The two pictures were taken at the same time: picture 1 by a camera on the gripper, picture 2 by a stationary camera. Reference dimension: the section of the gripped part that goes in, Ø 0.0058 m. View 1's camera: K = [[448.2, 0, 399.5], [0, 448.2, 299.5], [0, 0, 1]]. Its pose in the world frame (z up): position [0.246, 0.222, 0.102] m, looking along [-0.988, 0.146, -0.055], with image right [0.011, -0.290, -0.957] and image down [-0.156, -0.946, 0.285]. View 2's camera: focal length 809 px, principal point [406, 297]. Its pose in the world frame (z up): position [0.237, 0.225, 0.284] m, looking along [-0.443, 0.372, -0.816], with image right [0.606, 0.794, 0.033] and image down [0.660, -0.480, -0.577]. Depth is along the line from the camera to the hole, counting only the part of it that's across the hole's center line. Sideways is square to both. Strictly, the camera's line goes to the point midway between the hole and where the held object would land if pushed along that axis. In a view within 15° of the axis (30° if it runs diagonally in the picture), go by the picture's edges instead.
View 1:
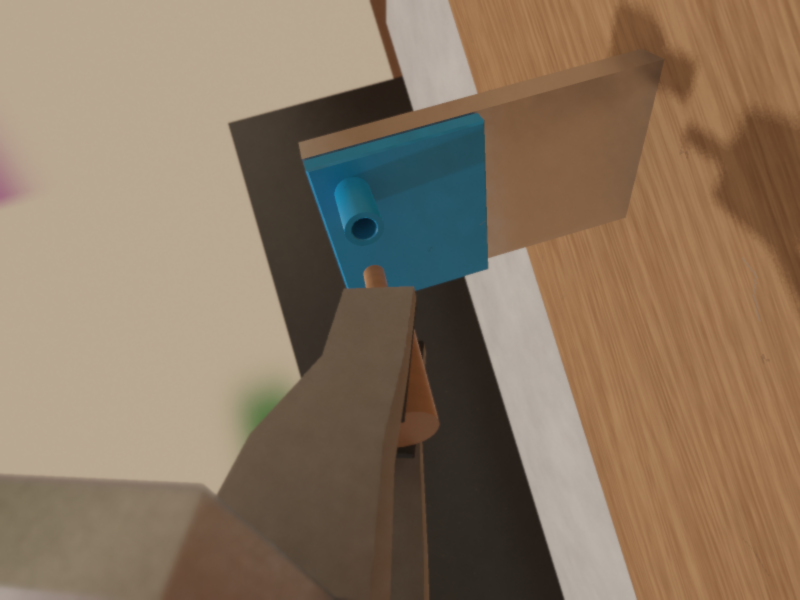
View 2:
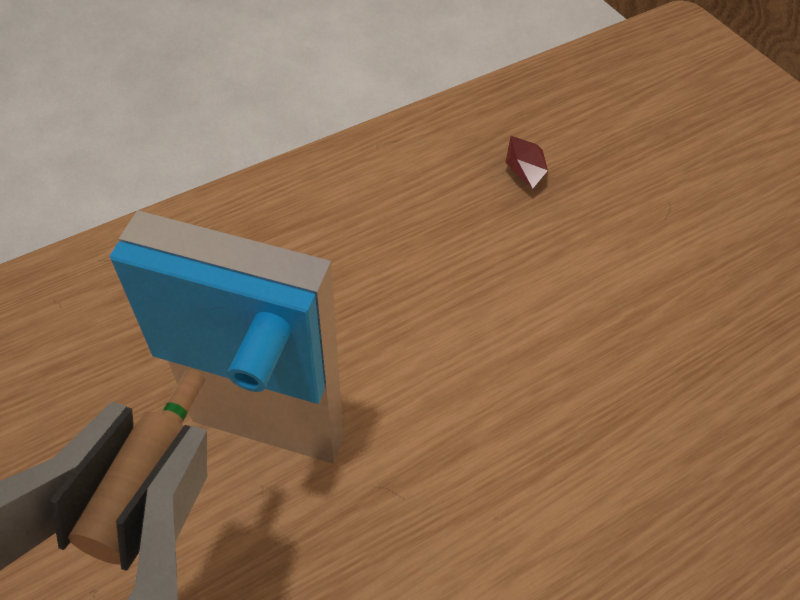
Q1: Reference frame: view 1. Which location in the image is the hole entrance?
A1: [364, 229]

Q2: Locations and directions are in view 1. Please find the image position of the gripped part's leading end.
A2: [373, 272]

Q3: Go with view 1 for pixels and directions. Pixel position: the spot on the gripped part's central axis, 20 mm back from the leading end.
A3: [384, 325]

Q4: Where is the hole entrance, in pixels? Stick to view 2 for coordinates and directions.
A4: [245, 380]

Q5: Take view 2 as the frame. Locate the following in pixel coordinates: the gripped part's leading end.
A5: [195, 376]

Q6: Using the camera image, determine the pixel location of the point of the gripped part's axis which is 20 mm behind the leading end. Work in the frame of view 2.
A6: [158, 441]

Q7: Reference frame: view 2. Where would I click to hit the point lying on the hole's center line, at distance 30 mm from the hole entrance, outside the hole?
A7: [195, 485]

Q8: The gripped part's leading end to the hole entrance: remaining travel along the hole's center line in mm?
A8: 3 mm

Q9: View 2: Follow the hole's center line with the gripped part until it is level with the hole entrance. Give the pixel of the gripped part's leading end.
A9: [200, 366]

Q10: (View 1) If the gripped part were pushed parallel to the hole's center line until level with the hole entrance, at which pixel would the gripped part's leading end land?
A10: [371, 265]

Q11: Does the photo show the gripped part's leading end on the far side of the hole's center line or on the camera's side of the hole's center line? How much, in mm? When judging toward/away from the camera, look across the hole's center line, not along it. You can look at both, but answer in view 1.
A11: 13 mm to the far side

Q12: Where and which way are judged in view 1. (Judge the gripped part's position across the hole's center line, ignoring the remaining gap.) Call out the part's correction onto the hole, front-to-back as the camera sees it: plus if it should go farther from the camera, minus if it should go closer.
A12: -13 mm

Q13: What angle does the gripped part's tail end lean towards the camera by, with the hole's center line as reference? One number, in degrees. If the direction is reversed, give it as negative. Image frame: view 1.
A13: 0

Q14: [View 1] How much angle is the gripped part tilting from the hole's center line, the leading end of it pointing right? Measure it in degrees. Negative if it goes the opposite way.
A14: +4

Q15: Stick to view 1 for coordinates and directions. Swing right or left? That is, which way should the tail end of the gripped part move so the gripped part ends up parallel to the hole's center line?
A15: right

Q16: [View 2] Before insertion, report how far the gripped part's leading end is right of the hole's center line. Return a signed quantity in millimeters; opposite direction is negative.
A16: -12

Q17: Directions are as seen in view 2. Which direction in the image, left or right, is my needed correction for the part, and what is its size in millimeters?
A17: Right, 12 mm
